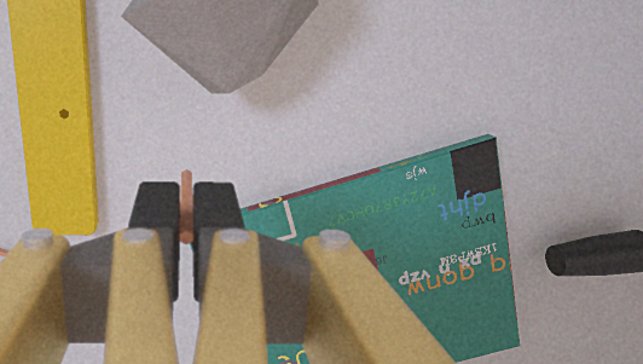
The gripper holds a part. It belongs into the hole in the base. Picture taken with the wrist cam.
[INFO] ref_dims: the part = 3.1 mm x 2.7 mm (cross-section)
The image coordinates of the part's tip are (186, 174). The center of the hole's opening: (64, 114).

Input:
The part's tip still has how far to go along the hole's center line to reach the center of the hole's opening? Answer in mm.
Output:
39.6 mm
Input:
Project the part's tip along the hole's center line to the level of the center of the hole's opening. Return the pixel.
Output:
(186, 139)
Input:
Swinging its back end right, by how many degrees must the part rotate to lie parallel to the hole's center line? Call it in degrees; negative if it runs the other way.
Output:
0
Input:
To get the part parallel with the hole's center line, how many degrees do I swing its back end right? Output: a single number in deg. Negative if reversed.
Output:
0
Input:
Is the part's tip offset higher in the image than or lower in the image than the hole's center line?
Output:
Lower
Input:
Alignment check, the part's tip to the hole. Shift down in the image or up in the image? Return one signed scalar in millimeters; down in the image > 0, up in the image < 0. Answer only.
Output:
-8.5
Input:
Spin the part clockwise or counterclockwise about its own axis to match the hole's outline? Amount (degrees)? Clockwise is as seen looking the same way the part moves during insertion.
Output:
Can't tell exactly from this view: probably between 23 deg clockwise and 7 deg counterclockwise. I'd look again from closer, or from another side.
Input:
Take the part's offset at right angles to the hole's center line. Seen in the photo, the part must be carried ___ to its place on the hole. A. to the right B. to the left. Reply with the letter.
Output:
B
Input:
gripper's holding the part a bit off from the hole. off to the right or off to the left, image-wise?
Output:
to the right
